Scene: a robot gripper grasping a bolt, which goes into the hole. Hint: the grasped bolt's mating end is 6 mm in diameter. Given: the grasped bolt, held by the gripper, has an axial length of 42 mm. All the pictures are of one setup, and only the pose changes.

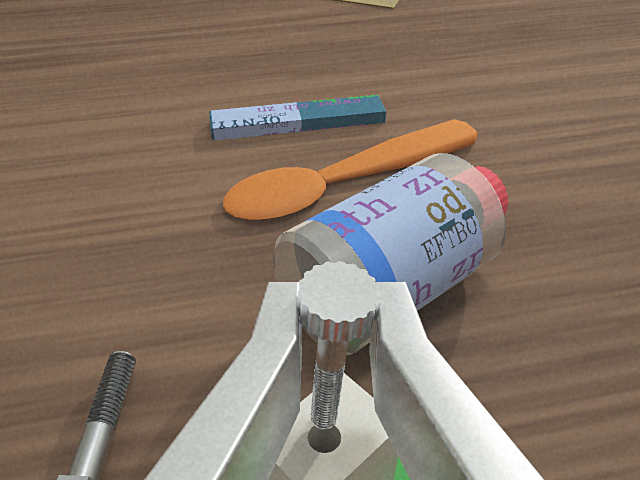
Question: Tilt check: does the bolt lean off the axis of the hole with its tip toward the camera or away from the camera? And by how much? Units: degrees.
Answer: away, 0.1°
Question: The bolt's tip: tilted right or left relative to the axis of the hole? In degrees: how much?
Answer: left, 3.5°
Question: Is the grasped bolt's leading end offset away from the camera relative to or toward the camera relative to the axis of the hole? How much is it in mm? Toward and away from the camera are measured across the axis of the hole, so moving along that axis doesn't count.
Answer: away, 3 mm

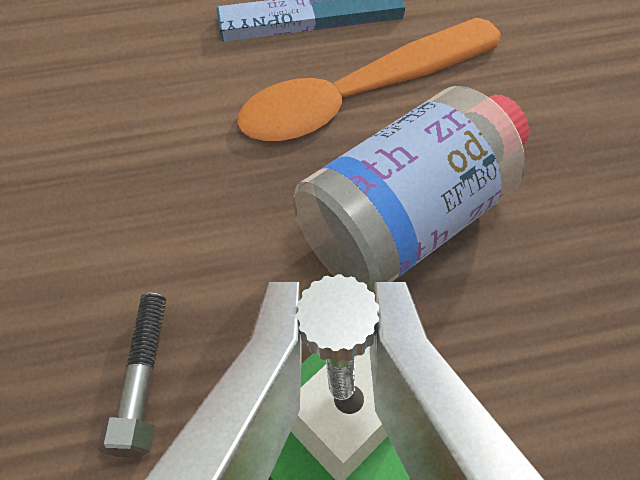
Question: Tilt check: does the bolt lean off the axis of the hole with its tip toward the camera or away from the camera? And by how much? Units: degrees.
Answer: away, 0.4°
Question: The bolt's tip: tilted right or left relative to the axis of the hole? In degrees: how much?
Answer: right, 2.7°
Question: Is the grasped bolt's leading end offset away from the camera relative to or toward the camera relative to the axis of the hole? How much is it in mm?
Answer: toward, 1 mm

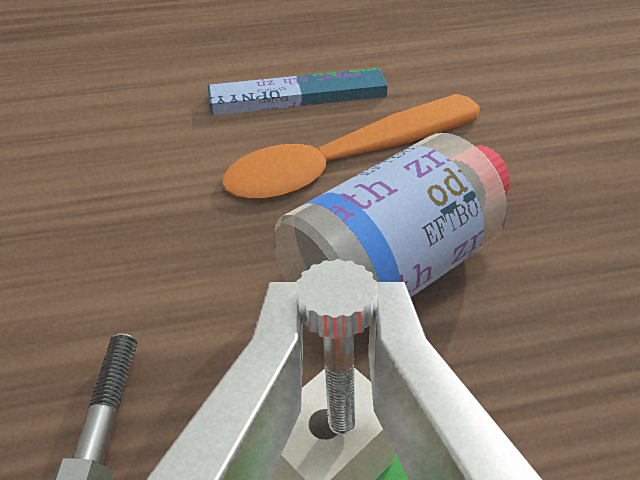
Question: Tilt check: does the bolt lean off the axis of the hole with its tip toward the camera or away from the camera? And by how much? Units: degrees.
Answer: toward, 5.8°
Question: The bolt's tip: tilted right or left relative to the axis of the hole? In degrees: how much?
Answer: right, 2.9°
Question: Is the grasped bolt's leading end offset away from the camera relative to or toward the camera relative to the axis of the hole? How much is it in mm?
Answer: toward, 1 mm
